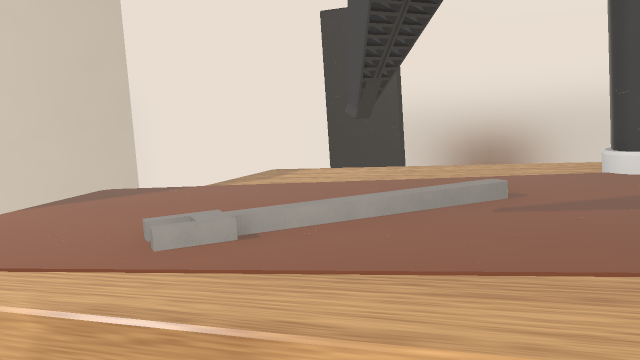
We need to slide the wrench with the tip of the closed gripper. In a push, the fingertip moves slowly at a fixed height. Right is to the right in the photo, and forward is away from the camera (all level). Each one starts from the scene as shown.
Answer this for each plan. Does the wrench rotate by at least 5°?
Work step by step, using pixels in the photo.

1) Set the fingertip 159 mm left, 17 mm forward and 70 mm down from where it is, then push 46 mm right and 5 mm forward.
Center of mass: (326, 210)
Path: (133, 230) to (200, 224)
The line of the push goes through the center of mass.
That leaves almost no lever to turn it.
Answer: No

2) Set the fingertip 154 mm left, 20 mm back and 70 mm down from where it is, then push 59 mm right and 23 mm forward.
Center of mass: (326, 210)
Path: (125, 241) to (222, 228)
The line of the push goes through the center of mass.
That leaves almost no lever to turn it.
Answer: No
